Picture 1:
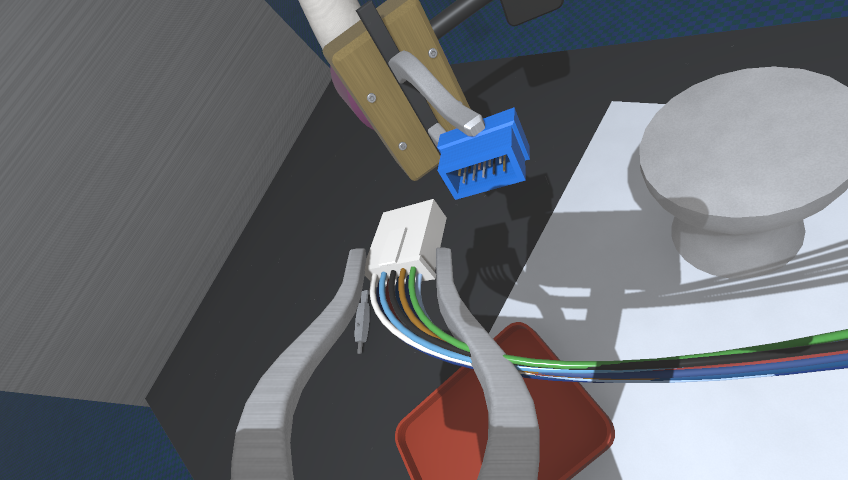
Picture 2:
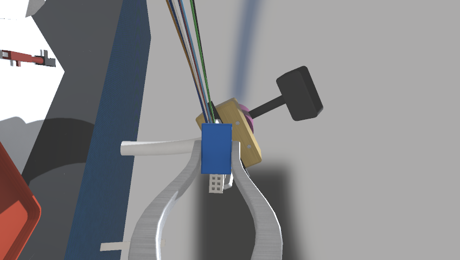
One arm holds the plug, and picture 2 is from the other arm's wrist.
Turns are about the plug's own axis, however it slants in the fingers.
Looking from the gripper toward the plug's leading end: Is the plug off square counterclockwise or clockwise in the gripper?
Counterclockwise
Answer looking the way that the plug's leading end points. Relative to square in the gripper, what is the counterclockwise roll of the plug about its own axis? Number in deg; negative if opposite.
29
